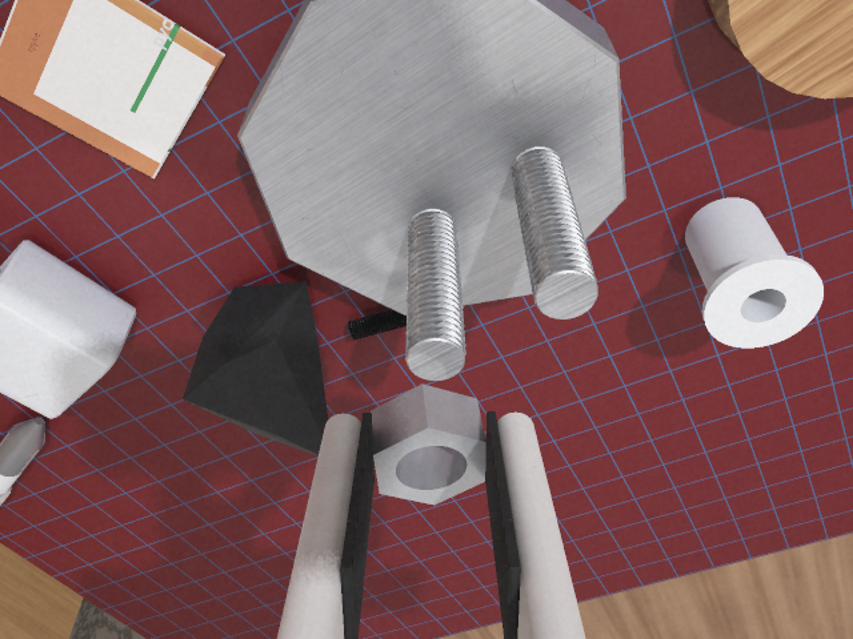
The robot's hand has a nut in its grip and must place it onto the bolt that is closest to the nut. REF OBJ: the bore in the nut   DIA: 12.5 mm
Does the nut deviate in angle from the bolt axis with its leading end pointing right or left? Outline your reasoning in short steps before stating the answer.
Leading end at (425, 423)
10 mm back along its center line: (431, 467)
If it were straight, that would be at (425, 467)
The difference has a component of 5.5 px right
At about 5.75 px/mm, that's 5.5 / 5.75 = 1.0 mm
Its tail end leans asin(1.0 / 10) = 6° that way, so its leading end points left
Answer: left
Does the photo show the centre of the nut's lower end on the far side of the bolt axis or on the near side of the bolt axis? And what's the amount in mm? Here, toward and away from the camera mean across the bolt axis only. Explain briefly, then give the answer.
Leading end at (425, 423), bolt at (435, 361)
Gap along the axis ≈ 13.9 mm
Pushed straight on, it lands at (424, 370)
Its miss has a component of 8.9 px to the far side
Scale that way ≈ 3.66 px/mm
Offset = 8.9 / 3.66 = 2.4 mm
Answer: far side, 2.4 mm
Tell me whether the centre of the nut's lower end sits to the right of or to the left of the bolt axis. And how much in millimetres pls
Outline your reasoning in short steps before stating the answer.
Leading end at (425, 423), bolt at (435, 361)
Gap along the axis ≈ 13.9 mm
Pushed straight on, it lands at (424, 370)
Its miss has a component of 11.4 px left
Scale that way ≈ 5.11 px/mm
Offset = 11.4 / 5.11 = 2.2 mm
Answer: left, 2.2 mm
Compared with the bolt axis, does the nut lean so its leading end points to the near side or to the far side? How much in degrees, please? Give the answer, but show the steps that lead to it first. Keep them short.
If it were straight, the nut would be seen about 48° from end-on
It's seen about 50° from end-on
Its tail end leans 50 - 48 = 2° to the far side, so its leading end points to the near side
Answer: near side, 2 deg
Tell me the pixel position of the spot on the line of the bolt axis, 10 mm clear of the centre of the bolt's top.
(436, 398)
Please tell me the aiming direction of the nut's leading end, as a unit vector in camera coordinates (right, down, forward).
[-0.10, -0.67, 0.74]
